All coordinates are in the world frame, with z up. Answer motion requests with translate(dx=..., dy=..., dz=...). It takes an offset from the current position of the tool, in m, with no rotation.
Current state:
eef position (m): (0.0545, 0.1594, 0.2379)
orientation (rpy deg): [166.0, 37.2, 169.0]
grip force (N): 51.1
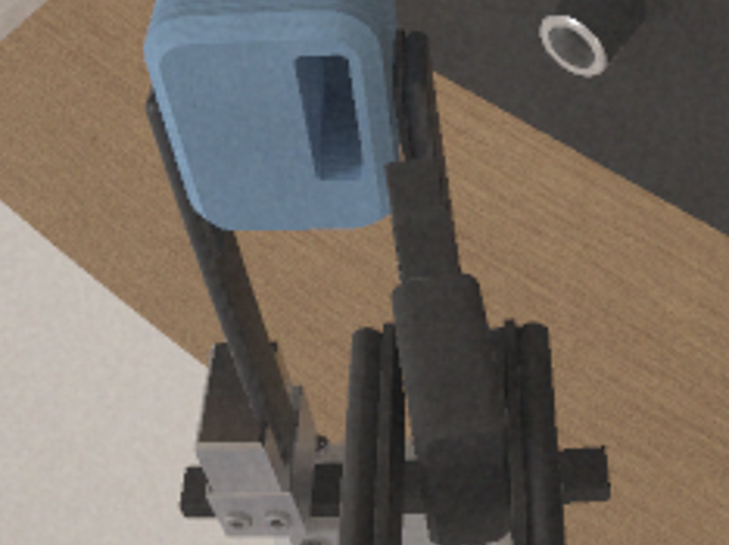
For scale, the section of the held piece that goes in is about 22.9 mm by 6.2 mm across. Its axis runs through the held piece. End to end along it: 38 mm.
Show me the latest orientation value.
[166.0, 37.2, 169.0]
